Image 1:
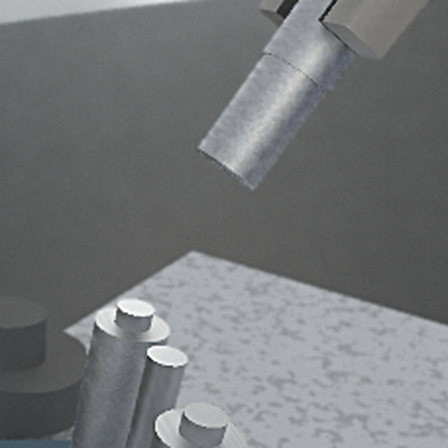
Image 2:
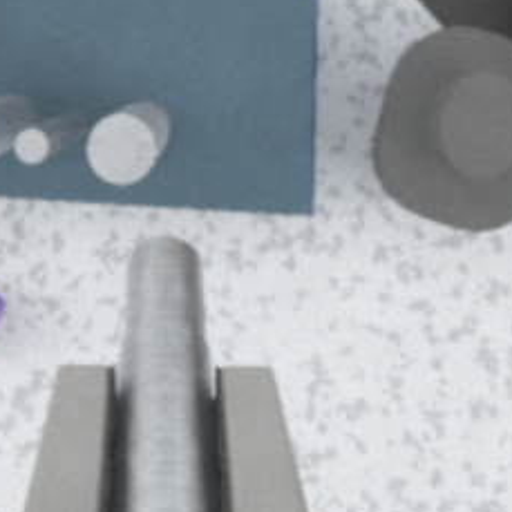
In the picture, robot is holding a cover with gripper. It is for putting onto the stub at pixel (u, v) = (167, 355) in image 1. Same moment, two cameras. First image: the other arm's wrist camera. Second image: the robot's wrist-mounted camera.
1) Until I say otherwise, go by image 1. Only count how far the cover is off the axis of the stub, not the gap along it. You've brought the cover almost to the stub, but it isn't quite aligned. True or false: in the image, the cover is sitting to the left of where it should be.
False

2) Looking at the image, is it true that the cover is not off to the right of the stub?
No

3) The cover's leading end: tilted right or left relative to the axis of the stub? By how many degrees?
left, 23 deg

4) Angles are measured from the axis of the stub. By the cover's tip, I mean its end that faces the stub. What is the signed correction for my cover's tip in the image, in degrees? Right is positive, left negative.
23°

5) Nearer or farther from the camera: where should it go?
nearer

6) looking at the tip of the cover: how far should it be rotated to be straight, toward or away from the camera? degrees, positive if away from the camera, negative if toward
+17°
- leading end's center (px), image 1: (225, 170)
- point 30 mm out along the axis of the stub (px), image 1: (212, 177)
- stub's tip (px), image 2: (31, 146)
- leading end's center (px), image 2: (164, 265)
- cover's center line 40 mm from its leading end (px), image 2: (165, 487)
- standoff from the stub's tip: 2.3 cm
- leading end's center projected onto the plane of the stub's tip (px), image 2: (173, 237)
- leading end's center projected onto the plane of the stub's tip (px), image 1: (195, 284)
